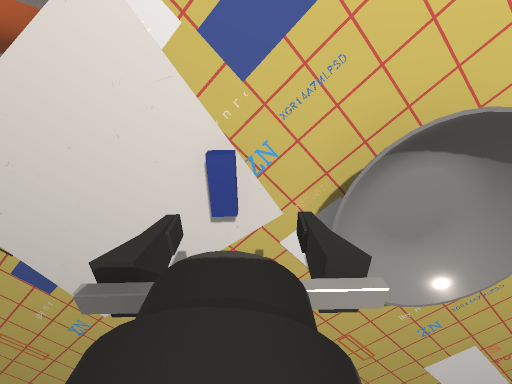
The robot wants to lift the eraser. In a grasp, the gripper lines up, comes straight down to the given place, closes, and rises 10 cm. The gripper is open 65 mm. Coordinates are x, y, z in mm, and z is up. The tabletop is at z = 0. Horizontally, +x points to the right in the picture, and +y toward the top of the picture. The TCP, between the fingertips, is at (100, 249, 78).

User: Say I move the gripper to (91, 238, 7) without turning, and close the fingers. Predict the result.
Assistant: It's held firmly, and lifts cleanly.

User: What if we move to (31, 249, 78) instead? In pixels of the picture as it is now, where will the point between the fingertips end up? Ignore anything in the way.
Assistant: (116, 223)

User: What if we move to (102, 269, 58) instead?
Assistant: (243, 176)

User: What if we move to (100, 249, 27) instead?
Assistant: (243, 186)

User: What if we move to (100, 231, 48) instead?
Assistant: (242, 221)

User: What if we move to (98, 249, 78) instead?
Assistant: (234, 223)

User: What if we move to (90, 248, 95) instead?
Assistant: (218, 243)

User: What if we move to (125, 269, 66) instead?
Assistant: (281, 181)

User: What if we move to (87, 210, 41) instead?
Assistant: (227, 239)
